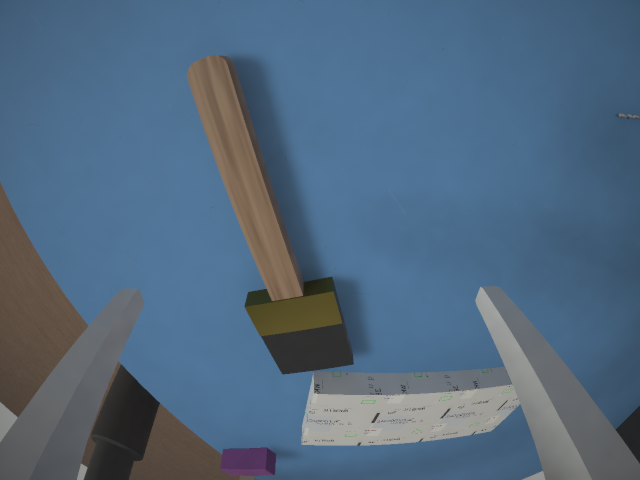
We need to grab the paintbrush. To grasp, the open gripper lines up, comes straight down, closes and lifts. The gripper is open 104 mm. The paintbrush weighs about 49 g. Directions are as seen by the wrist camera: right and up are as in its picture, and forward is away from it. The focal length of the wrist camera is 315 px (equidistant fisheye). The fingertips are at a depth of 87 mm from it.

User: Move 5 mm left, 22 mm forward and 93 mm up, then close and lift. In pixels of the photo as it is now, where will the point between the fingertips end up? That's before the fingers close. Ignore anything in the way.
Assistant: (298, 48)

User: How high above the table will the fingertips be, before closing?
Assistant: 7 mm

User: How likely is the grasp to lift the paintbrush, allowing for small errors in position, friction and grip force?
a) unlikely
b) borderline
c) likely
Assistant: b
